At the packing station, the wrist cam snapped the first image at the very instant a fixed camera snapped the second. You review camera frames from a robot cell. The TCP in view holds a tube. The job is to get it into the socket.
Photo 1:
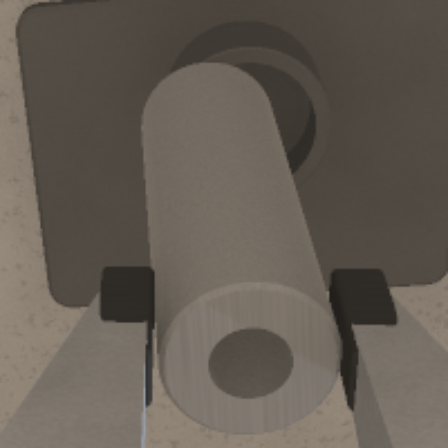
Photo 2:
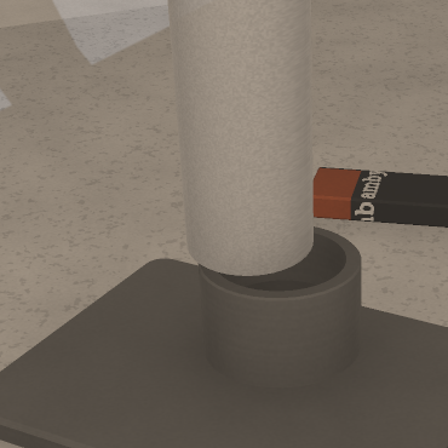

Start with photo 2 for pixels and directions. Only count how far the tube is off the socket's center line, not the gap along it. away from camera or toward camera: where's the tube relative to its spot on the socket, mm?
away from camera, 5.6 mm
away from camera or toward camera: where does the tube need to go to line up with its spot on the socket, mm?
toward camera, 5.6 mm
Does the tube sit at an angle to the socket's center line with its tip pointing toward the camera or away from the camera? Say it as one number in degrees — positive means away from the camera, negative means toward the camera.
+5.3
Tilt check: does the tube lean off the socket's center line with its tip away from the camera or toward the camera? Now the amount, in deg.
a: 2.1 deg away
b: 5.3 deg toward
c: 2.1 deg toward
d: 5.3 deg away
d
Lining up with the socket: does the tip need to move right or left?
right
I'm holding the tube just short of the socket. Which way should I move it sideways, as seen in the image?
Right.
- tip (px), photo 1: x=207, y=124
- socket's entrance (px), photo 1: x=248, y=128
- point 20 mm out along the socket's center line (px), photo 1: x=254, y=165
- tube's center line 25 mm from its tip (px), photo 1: x=217, y=182
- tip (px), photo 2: x=250, y=240
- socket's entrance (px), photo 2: x=280, y=258
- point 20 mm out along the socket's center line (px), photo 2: x=277, y=164
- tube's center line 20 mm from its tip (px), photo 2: x=246, y=151
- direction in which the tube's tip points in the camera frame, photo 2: [-0.01, 0.82, 0.57]
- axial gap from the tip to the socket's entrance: 1.3 mm
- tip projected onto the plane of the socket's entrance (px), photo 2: x=250, y=246
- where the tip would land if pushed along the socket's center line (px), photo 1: x=206, y=122
